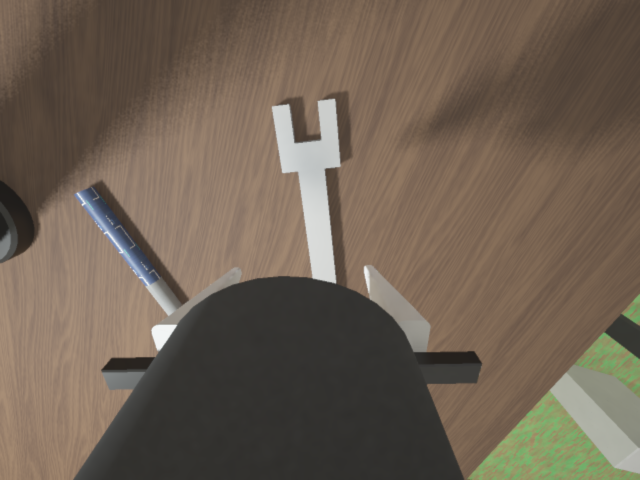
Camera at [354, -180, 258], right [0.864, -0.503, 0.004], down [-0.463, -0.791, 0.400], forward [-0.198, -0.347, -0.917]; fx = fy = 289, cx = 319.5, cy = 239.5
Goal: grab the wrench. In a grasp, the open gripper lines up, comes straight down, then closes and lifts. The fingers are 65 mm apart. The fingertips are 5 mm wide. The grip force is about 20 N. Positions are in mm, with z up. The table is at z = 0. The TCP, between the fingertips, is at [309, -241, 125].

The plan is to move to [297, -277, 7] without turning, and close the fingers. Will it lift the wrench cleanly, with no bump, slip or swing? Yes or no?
Yes

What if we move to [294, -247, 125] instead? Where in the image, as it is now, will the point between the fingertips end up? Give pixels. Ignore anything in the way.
[284, 289]

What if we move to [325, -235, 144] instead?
[325, 264]
